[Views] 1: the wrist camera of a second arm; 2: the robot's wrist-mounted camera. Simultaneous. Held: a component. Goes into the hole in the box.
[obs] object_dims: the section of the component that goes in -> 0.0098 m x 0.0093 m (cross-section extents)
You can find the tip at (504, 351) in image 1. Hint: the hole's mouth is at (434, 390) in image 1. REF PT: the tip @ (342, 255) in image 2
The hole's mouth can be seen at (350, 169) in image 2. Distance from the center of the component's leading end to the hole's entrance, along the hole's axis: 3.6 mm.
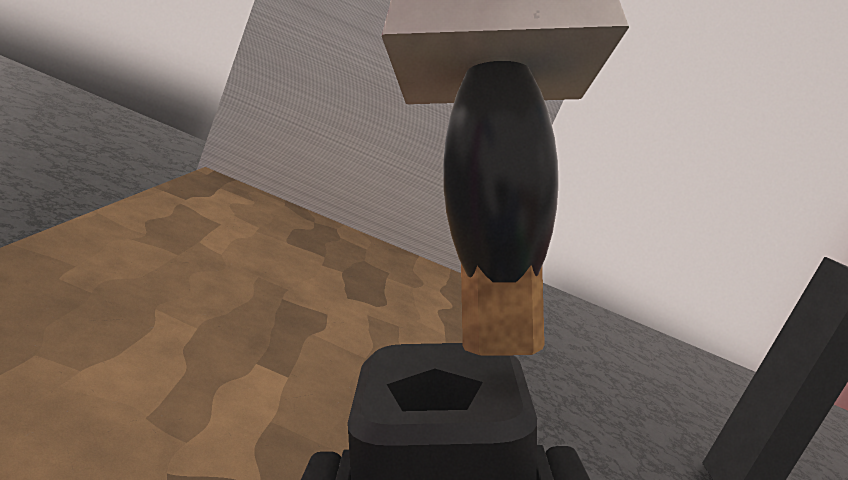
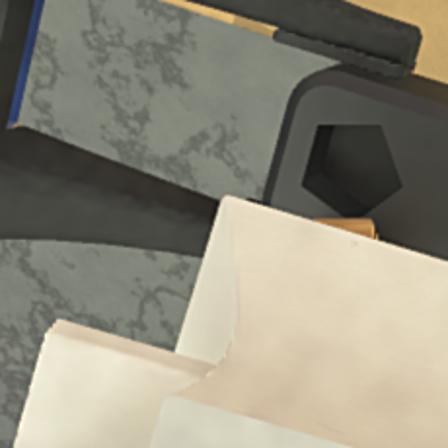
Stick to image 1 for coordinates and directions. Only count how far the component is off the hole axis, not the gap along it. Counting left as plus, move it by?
8.1 mm
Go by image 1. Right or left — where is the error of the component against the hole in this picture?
Right
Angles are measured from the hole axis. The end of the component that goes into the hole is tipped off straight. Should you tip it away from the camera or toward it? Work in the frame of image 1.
away
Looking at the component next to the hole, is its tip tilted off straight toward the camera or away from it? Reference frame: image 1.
Its tip is tilted off toward the camera.
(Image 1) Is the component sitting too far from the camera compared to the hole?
Yes
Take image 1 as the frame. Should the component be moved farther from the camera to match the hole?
No
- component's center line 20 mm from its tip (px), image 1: (500, 181)
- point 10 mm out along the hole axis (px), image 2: (325, 185)
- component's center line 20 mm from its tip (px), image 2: (345, 324)
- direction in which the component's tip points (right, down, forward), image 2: [0.01, -0.22, 0.98]
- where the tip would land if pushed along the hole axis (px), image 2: (351, 247)
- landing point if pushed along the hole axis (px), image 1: (504, 379)
